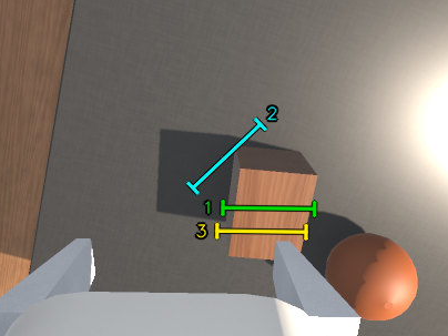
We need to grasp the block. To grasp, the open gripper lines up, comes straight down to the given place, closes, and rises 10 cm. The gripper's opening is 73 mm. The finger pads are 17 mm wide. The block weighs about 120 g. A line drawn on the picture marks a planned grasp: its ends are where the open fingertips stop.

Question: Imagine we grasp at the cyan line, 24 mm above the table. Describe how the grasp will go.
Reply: It slips out as the fingers close.
